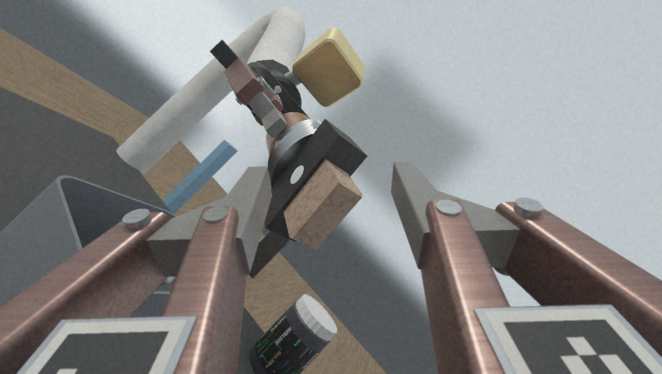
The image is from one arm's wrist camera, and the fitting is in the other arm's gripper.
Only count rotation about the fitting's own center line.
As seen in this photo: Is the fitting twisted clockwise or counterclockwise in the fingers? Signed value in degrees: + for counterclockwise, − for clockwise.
+13

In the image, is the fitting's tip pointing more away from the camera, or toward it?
toward
